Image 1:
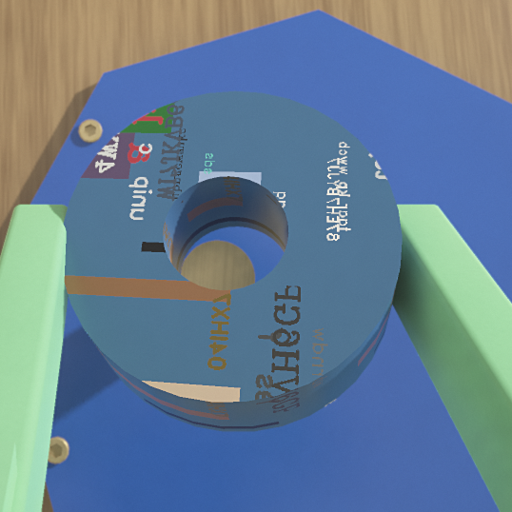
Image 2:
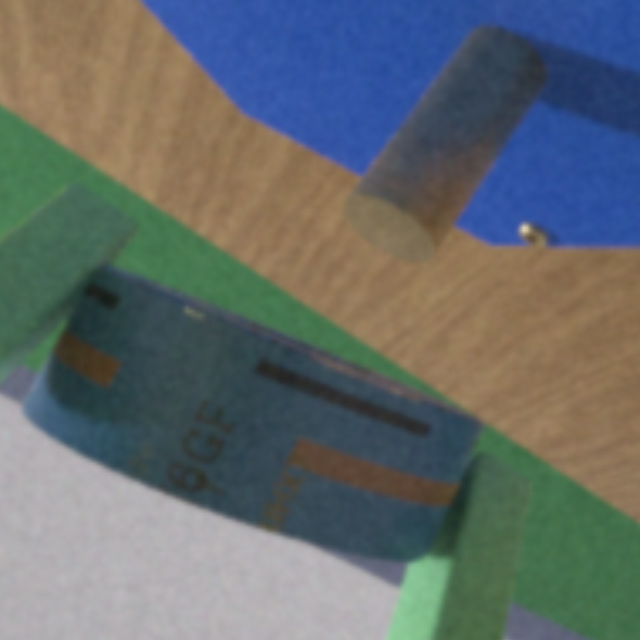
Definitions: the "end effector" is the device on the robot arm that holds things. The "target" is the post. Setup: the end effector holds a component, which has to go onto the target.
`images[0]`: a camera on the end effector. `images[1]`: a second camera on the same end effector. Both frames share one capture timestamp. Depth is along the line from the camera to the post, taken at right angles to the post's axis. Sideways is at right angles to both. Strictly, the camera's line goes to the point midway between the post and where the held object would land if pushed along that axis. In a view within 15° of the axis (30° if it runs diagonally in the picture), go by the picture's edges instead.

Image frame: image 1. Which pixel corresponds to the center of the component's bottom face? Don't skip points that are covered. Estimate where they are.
(234, 277)
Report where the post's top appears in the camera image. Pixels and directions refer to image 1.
(218, 277)
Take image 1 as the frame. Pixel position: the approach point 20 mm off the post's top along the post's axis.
(231, 269)
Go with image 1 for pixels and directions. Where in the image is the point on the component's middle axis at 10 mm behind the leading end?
(229, 250)
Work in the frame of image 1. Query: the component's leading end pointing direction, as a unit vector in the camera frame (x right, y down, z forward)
[0.19, 0.51, 0.84]
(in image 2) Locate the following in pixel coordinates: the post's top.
(388, 230)
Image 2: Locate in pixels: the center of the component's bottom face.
(302, 345)
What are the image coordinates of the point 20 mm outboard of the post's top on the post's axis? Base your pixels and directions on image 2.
(299, 358)
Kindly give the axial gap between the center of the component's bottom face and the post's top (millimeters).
19
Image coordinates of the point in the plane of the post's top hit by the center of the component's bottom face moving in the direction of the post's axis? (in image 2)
(387, 224)
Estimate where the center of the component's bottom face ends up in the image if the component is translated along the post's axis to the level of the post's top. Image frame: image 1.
(221, 283)
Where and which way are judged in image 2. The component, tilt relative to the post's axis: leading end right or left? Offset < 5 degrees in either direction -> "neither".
left
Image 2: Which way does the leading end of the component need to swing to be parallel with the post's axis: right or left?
right
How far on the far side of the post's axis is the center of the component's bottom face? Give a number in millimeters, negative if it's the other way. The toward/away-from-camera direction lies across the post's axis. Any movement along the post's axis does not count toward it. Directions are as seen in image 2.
-1
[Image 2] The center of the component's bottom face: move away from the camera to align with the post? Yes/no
yes
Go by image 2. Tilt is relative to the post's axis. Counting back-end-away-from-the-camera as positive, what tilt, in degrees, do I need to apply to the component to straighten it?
-20 degrees
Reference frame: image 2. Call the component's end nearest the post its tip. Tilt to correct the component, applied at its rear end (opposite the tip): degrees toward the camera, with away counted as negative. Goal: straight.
20°
